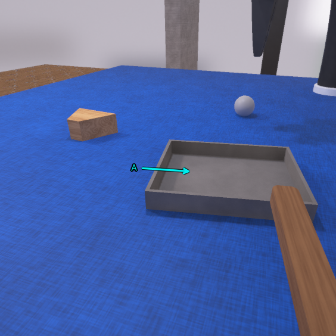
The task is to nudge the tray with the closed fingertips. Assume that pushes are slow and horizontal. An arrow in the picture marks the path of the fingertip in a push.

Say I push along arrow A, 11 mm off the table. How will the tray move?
It slides along with almost no turn.

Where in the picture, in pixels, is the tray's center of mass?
(226, 177)

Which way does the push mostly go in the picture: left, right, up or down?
right

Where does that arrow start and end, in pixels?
From (142, 168) to (188, 171)
